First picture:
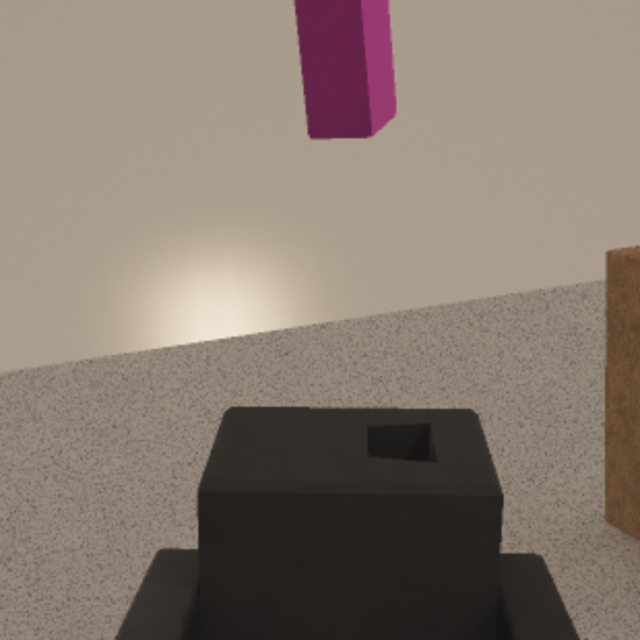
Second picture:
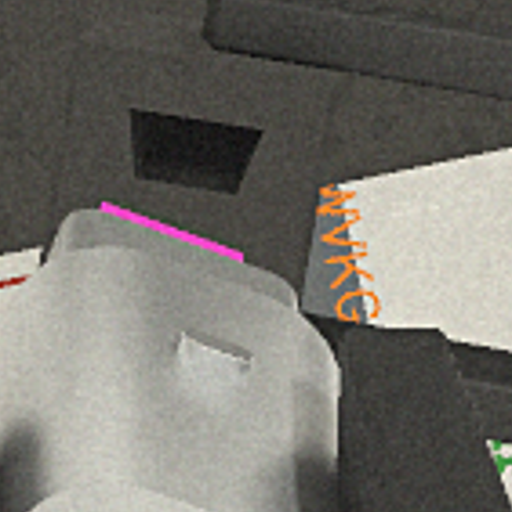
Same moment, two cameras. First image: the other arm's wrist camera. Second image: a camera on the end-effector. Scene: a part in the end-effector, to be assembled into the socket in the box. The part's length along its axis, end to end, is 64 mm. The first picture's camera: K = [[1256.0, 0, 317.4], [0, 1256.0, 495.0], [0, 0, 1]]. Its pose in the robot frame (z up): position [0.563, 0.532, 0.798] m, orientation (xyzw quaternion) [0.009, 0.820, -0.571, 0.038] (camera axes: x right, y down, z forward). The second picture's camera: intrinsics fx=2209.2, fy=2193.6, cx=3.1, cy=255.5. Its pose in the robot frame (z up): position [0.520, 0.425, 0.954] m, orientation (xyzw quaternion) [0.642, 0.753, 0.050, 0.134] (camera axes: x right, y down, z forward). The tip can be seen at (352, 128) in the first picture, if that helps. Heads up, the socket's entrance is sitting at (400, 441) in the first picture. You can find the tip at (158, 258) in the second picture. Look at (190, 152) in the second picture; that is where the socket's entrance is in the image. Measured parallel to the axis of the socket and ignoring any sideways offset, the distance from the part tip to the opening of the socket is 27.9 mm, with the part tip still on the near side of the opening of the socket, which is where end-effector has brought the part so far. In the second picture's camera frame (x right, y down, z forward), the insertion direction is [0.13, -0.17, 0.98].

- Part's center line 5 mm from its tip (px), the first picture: (347, 67)
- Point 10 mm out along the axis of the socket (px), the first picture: (403, 335)
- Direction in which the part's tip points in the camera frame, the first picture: [0.10, 0.90, 0.41]
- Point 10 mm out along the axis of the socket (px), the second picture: (185, 167)
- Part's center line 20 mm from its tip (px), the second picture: (157, 342)
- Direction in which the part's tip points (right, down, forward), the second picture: [0.07, -0.29, 0.96]
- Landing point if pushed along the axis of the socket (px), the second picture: (177, 204)
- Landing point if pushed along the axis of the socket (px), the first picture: (348, 439)

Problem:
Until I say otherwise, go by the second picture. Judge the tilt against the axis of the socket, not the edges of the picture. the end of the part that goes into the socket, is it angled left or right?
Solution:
left

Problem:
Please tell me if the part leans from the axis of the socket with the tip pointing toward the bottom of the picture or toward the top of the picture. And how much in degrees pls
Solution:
Up, 6.6 degrees

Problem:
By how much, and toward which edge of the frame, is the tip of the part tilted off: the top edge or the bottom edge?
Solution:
6.6° toward the top edge

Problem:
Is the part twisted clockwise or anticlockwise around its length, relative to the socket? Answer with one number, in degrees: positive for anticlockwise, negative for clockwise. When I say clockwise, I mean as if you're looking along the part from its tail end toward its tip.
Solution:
-12.0

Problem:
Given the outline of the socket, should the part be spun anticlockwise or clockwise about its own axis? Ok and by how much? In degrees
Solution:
Anticlockwise, 12.0 degrees

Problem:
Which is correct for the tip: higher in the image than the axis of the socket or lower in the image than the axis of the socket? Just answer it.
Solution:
Lower

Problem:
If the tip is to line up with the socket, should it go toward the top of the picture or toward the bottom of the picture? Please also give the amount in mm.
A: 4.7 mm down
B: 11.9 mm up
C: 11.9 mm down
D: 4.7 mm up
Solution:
D

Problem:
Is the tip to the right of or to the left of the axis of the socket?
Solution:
Left

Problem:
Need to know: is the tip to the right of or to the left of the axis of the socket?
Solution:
Left

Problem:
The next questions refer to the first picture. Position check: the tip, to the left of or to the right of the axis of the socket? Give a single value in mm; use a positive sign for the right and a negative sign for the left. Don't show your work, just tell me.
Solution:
-4.8
